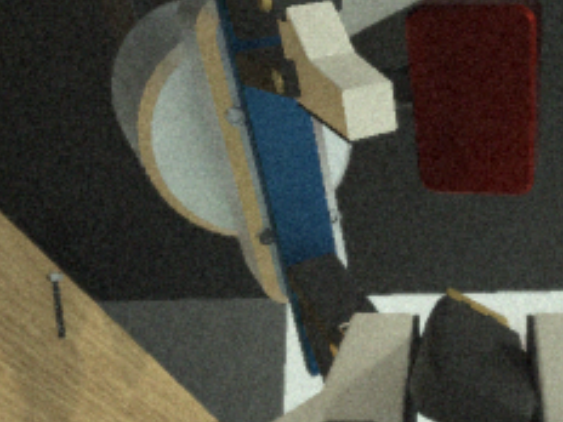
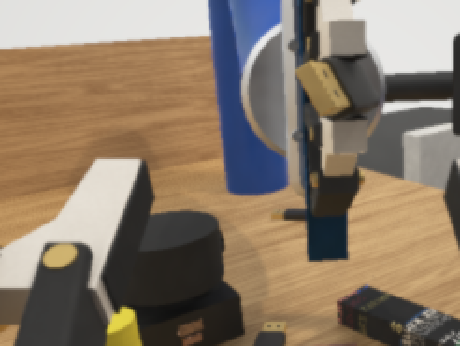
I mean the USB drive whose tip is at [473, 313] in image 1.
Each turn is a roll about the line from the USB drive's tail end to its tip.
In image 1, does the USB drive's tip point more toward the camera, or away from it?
Away

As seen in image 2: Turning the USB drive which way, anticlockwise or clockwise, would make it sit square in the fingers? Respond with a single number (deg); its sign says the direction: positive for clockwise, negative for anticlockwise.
29

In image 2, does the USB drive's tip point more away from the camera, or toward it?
Toward

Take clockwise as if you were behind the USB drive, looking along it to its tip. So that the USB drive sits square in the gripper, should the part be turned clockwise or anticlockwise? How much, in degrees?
Anticlockwise, 29 degrees

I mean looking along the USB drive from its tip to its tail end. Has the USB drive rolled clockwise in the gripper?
No
